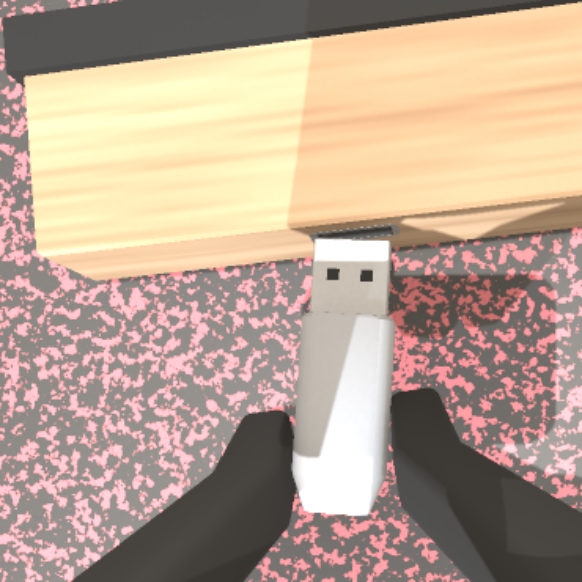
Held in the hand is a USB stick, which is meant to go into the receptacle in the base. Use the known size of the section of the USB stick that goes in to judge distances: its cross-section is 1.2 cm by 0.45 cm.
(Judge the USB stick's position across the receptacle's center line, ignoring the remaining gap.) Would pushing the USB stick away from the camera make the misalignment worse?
No
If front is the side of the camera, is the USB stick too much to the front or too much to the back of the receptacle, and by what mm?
Too much to the front, 3.7 mm.
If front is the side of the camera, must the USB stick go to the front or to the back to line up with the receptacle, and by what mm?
To the back, 3.7 mm.
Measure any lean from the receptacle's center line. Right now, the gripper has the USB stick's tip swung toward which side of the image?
Right
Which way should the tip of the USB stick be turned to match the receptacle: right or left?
Left
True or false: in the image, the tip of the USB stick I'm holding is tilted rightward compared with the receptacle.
True
